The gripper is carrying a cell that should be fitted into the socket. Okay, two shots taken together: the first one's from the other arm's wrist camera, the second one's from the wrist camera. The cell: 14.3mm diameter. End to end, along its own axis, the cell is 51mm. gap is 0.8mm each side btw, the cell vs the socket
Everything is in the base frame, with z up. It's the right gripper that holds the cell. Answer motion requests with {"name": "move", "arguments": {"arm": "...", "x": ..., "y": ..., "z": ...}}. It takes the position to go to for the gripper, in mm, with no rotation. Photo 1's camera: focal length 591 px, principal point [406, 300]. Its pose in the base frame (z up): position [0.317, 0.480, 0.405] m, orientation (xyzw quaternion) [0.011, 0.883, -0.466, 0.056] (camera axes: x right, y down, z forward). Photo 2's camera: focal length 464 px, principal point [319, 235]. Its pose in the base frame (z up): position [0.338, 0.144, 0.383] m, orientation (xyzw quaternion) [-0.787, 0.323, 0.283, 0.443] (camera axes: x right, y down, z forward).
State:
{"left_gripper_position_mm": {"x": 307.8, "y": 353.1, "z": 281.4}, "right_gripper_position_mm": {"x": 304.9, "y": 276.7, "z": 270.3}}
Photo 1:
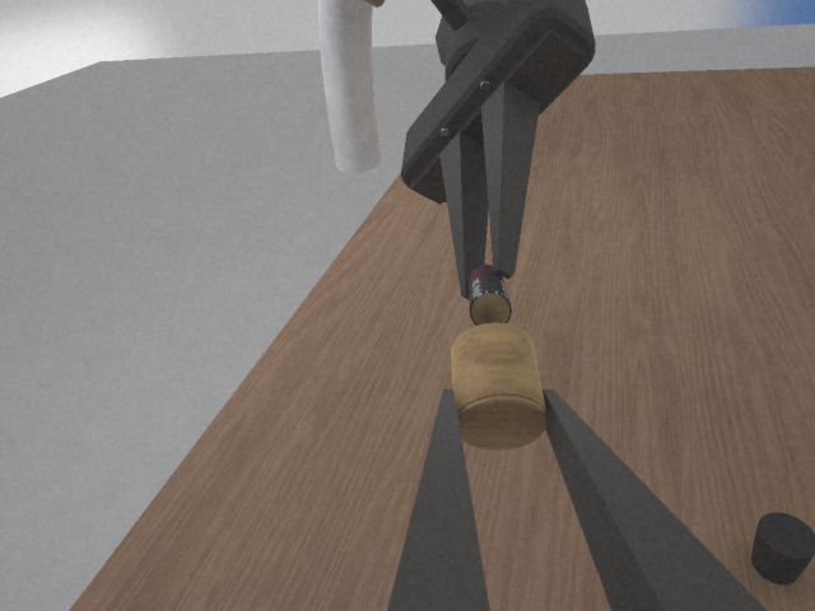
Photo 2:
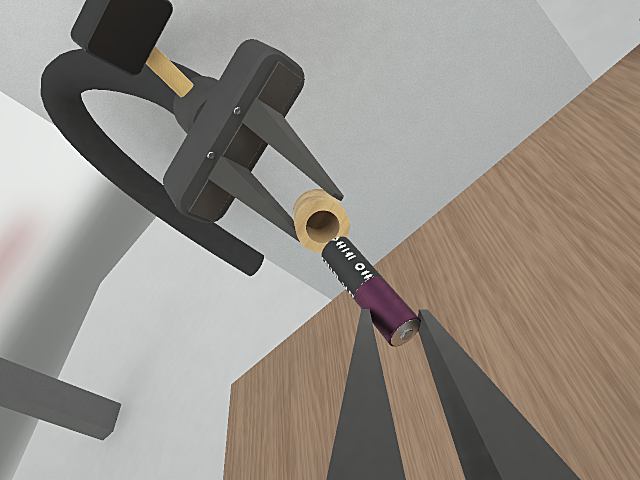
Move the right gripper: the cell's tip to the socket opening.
{"name": "move", "arguments": {"arm": "right", "x": 306.2, "y": 298.5, "z": 271.0}}
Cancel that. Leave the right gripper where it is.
{"name": "move", "arguments": {"arm": "right", "x": 304.9, "y": 276.7, "z": 270.3}}
